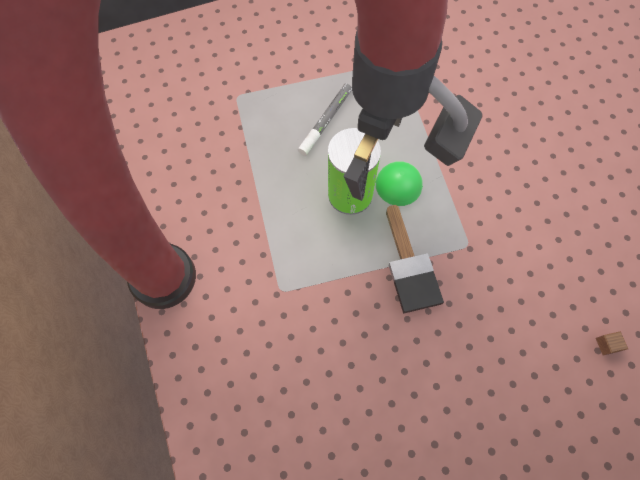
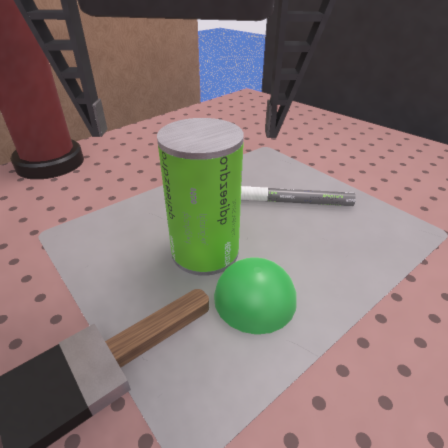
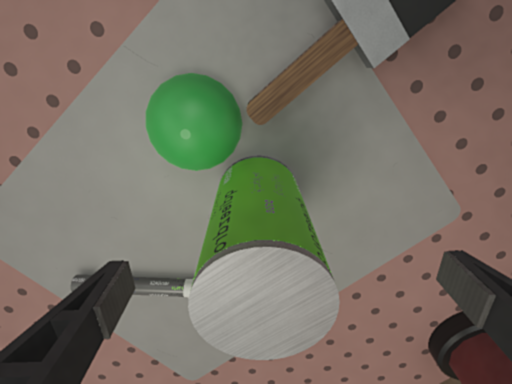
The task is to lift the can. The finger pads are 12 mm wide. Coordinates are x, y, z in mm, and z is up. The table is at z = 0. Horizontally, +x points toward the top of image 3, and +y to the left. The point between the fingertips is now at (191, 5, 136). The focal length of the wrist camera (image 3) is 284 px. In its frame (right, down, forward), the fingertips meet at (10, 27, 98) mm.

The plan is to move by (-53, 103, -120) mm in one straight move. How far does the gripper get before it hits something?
About 49 mm

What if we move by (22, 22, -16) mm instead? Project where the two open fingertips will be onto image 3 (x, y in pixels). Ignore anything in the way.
(77, 198) and (369, 190)

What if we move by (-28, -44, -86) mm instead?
(256, 219) and (416, 215)

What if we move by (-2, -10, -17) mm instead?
(174, 250) and (436, 242)

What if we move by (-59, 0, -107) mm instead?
(198, 241) and (335, 237)
